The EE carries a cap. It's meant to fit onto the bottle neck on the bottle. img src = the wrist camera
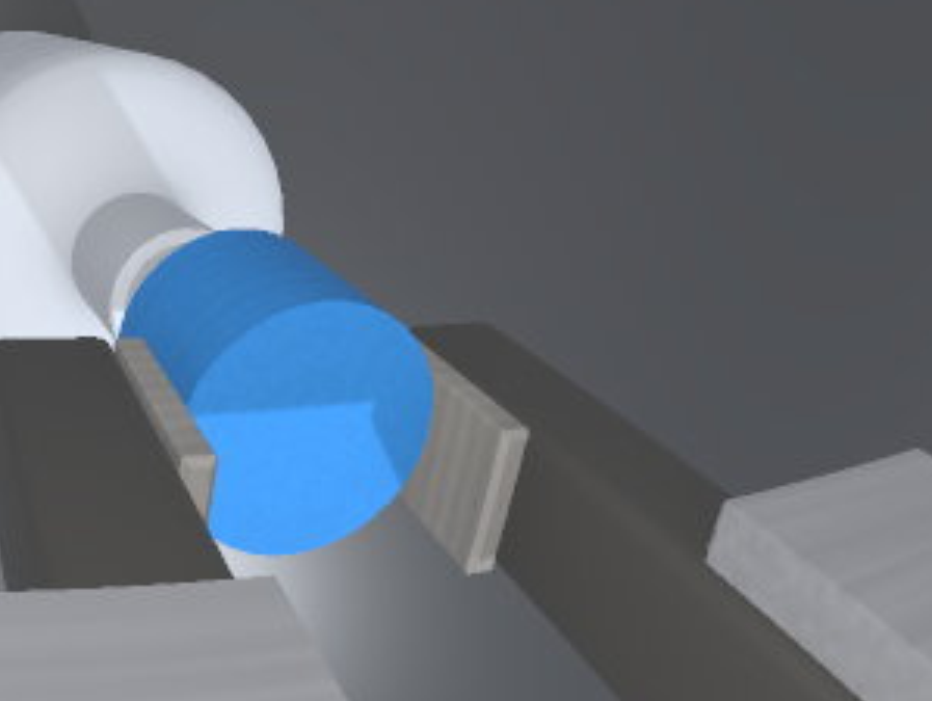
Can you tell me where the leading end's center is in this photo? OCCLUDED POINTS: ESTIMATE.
(229, 340)
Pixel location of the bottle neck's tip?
(185, 304)
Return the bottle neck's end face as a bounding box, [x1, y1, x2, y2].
[111, 229, 256, 376]
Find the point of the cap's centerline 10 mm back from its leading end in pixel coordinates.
(271, 390)
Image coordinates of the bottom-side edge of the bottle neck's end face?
(179, 376)
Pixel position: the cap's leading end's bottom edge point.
(216, 444)
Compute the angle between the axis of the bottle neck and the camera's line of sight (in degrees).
25.5
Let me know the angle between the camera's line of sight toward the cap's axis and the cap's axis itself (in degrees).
29.7
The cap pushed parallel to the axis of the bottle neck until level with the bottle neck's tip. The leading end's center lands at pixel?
(190, 304)
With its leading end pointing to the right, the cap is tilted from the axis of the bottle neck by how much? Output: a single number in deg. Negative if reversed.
1.3
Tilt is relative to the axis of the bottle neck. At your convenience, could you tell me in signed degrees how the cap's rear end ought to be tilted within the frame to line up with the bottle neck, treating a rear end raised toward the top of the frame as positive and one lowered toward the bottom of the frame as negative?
+2.9°
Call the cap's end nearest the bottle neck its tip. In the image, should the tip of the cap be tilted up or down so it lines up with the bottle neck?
down
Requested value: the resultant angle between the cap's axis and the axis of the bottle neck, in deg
3.2
